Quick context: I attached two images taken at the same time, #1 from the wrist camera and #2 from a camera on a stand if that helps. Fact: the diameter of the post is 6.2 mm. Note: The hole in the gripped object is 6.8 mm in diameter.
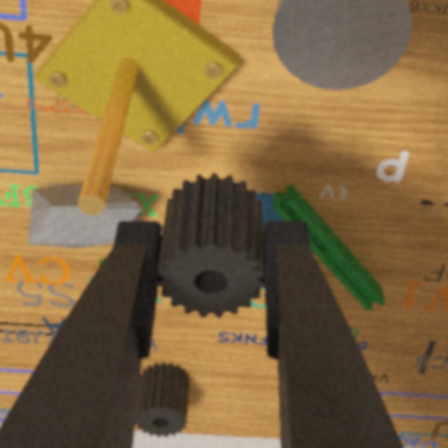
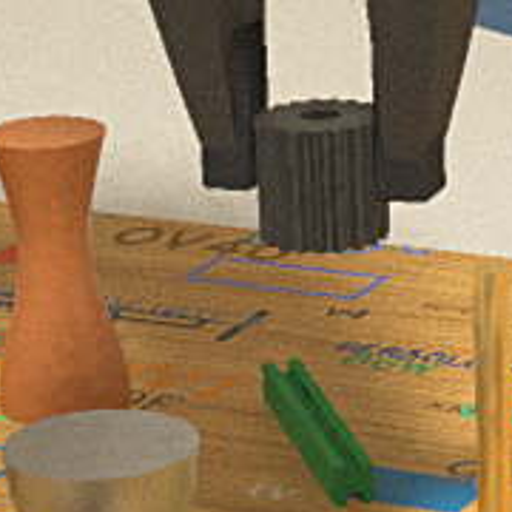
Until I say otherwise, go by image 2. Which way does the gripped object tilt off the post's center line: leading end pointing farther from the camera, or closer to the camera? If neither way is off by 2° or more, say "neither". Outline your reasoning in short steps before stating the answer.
If it were straight, the gripped object would be seen about 73° from end-on
It's seen about 73° from end-on
Its rear end leans 73 - 73 = 0°
Answer: neither

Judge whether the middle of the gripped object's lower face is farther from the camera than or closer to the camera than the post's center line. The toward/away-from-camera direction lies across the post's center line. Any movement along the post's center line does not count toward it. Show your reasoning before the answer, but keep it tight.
Image 2: leading end at (324, 235), post at (491, 266)
Image 1: leading end at (214, 209), post at (91, 205)
Let g be the gap along the axis, d the offset away from image 2's camera, and s the offset to the right in image 2
s ≈ -27.3 mm
In image 2 it looks 5.9 mm out along the axis: 0.95 g + 0.3 d + 0.01 s = 5.9
In image 1 it looks 26.4 mm across the axis (right is positive): 0.62 d - 0.79 s = 26.4
Solving: g = 4.0 mm, d = 7.8 mm
Answer: Farther

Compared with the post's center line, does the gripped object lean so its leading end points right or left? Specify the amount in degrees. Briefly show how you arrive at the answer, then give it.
Leading end at (324, 235)
20 mm back along its center line: (320, 116)
If it were straight, that would be at (320, 116)
The difference has a component of 0.0 px left
At about 6.14 px/mm, that's 0.0 / 6.14 = 0.0 mm
Its rear end leans asin(0.0 / 20) = 0° that way
Answer: 0°

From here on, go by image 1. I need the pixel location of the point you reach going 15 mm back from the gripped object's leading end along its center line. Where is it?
(211, 261)

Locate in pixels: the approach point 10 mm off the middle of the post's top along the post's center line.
(83, 237)

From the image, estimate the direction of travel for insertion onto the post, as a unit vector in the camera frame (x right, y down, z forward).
[0.00, -0.51, 0.86]

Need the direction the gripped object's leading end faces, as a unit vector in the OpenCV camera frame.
[0.00, -0.51, 0.86]

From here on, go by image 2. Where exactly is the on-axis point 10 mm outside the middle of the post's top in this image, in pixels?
(491, 207)

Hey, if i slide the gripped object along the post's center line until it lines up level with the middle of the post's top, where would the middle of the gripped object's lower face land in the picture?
(325, 258)

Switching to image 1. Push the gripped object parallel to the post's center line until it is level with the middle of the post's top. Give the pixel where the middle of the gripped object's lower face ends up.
(215, 197)

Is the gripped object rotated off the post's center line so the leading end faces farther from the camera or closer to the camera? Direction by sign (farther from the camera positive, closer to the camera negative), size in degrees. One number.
0
